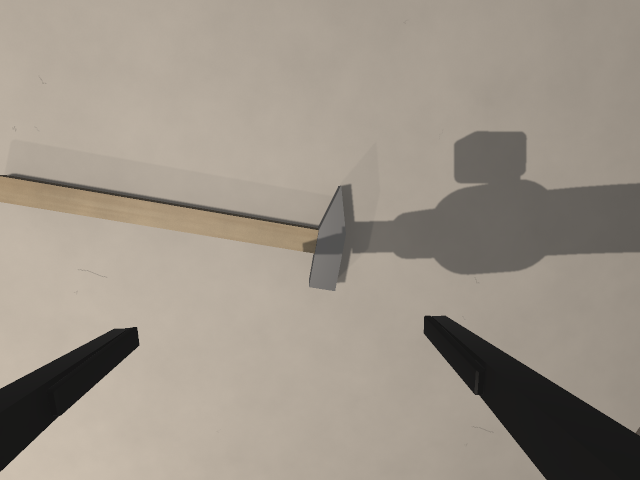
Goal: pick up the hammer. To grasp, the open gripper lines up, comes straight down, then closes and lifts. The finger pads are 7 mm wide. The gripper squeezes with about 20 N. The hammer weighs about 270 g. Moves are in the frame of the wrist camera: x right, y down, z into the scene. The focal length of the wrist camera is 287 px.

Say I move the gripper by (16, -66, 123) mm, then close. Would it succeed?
Yes

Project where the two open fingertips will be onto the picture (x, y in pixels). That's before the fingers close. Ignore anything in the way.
(259, 198) and (387, 195)

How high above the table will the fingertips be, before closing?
12 mm

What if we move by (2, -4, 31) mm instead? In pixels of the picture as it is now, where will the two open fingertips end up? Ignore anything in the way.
(186, 305) and (404, 297)

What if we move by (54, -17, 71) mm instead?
(305, 268) and (470, 263)

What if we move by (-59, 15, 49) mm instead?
(84, 334) and (279, 326)

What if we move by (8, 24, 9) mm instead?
(176, 389) and (436, 376)

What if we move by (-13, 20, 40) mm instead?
(163, 349) and (368, 340)

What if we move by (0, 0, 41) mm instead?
(191, 308) and (394, 300)

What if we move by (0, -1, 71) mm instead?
(214, 294) and (381, 288)

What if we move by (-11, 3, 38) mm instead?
(166, 314) and (374, 306)
